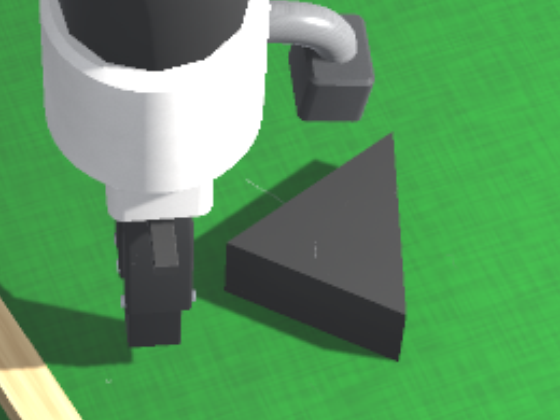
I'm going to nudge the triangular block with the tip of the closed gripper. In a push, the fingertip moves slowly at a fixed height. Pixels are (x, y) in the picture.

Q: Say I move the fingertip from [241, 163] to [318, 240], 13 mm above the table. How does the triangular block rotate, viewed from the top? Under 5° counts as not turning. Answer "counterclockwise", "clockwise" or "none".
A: none
